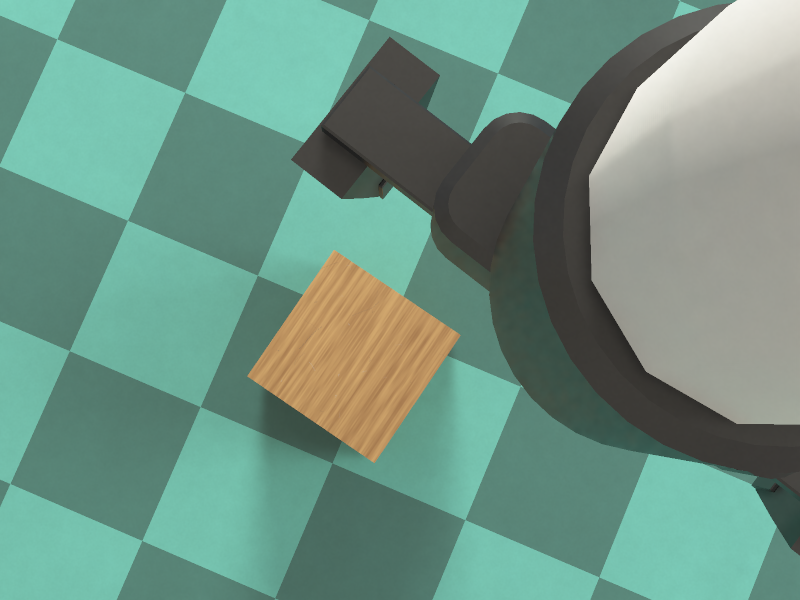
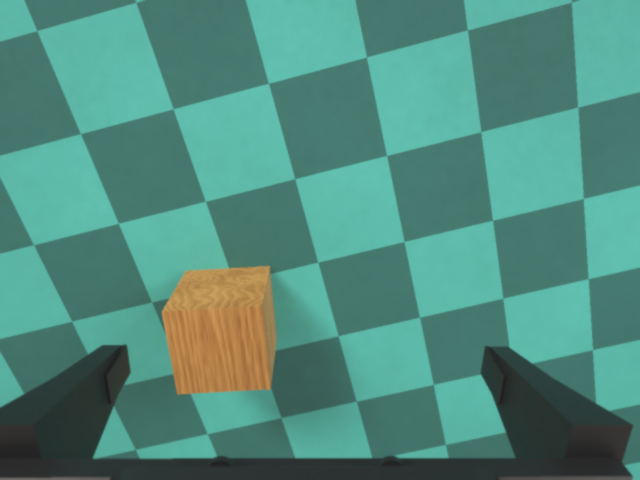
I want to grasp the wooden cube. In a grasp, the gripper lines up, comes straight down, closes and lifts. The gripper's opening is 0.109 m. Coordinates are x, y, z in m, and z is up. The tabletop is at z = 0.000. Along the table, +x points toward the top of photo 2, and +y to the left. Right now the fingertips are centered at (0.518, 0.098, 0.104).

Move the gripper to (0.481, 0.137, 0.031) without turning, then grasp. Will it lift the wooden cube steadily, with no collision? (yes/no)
yes

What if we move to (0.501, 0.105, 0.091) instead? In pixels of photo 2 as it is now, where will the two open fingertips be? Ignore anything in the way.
(126, 377) and (442, 378)

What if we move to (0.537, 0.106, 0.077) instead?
(124, 263) and (439, 266)

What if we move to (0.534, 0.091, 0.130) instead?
(112, 364) and (553, 365)

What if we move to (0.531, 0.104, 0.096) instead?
(113, 307) and (458, 309)

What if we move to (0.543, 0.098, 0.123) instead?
(89, 314) and (518, 316)

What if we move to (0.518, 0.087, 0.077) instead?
(185, 314) and (486, 316)

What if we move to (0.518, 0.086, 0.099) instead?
(172, 347) and (512, 349)
